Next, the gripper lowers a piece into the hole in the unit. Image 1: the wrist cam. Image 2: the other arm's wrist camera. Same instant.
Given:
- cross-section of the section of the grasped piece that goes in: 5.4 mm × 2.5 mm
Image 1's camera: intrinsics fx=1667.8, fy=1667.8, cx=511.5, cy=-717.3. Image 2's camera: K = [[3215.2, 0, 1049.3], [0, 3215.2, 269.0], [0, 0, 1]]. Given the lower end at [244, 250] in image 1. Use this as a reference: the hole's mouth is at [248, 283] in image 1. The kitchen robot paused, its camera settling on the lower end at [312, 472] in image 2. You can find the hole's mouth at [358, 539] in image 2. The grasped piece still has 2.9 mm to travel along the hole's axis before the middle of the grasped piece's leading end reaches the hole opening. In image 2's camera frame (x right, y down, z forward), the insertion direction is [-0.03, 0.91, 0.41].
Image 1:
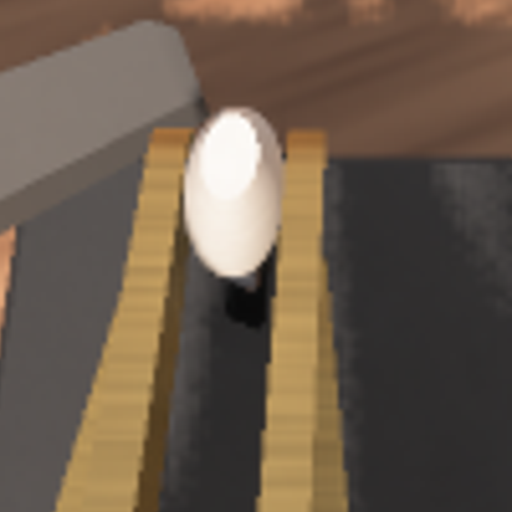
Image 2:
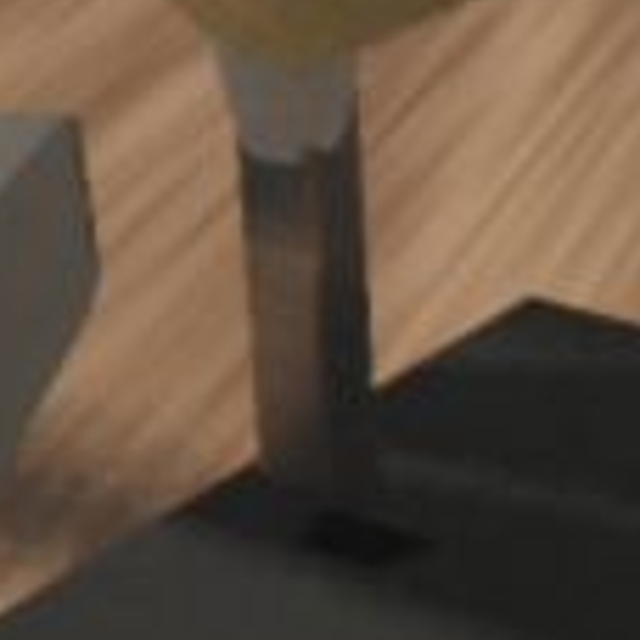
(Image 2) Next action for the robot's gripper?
Shift the piece 1.7 mm right and 1.0 mm closer to the camera. Then slide it straight in.
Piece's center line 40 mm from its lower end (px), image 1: [231, 167]
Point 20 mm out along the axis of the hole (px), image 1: [238, 253]
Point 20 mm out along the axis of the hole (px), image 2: [329, 103]
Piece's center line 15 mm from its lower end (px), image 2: [291, 144]
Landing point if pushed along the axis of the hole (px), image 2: [316, 531]
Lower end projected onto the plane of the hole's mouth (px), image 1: [245, 254]
